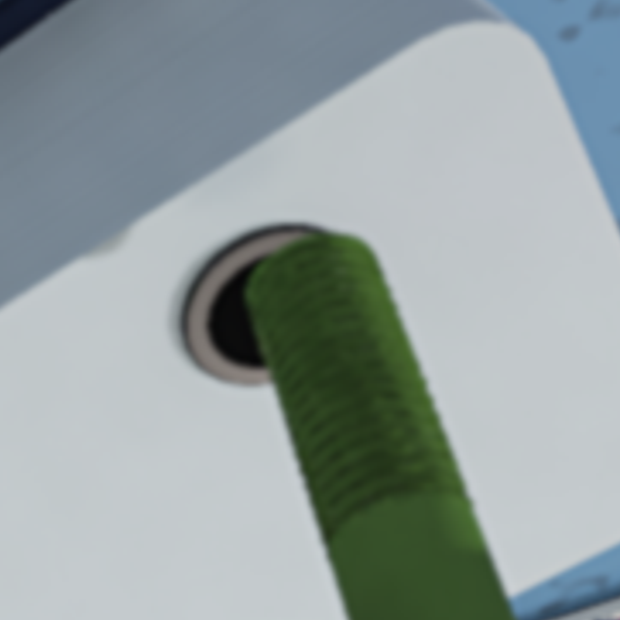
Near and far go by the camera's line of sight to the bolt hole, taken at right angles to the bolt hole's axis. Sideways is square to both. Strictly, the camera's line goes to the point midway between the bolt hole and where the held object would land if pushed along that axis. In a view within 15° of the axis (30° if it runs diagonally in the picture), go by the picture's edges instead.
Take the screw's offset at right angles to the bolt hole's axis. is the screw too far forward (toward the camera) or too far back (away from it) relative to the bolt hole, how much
too far forward, 8.9 mm
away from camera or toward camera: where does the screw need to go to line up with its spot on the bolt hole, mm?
away from camera, 8.9 mm
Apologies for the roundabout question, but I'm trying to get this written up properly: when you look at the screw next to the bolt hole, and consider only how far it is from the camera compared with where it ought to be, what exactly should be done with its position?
Move it farther from the camera
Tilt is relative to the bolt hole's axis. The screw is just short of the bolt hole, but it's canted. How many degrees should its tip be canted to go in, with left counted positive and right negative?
+10°
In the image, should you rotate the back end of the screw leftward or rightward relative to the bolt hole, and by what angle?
Rightward, 10°
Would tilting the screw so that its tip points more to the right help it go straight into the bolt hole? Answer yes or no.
no
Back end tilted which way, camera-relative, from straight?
Away from the camera.
